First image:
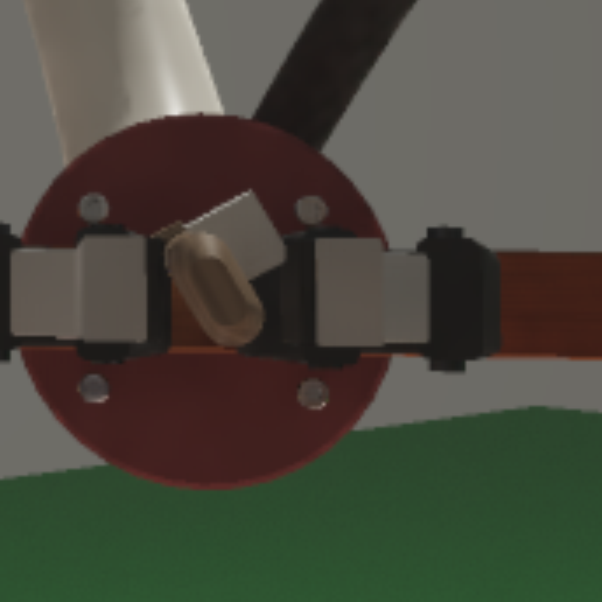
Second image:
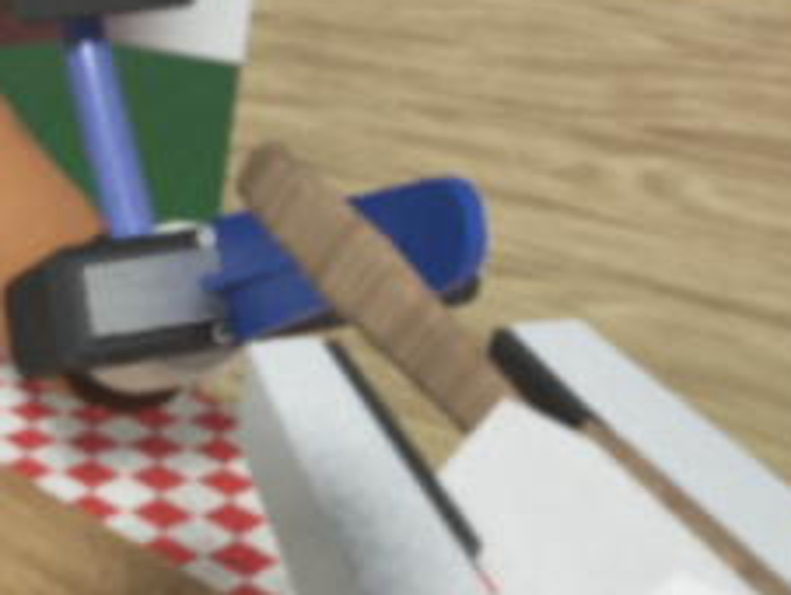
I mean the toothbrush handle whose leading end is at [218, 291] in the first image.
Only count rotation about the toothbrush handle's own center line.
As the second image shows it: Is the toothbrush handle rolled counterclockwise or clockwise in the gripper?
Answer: Clockwise

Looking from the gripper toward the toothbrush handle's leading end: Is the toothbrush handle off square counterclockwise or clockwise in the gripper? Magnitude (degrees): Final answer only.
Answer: Clockwise, 30°

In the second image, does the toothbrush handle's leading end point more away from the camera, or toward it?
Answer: Away

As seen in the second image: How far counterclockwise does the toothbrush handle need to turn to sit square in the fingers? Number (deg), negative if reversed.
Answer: 30

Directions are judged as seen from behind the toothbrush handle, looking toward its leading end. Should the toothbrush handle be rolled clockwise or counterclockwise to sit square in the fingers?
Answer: Counterclockwise
